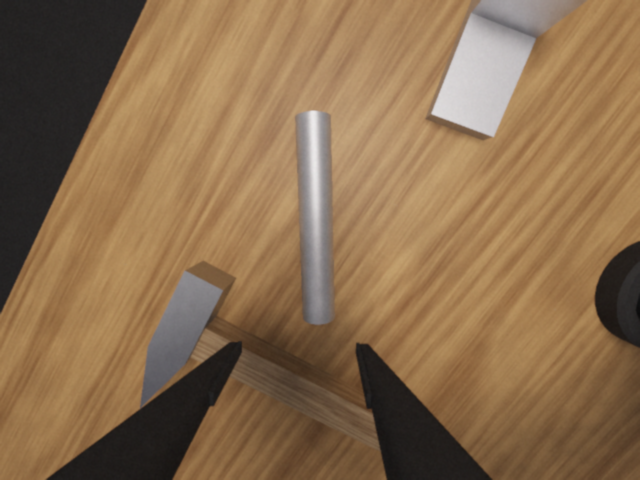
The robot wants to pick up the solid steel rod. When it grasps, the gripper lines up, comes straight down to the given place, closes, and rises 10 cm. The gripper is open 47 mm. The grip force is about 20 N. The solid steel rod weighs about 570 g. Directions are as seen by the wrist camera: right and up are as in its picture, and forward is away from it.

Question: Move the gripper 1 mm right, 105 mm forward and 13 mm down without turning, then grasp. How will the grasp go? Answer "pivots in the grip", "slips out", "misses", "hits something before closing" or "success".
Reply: pivots in the grip

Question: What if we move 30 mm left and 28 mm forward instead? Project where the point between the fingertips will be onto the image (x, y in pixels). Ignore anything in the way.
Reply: (243, 326)
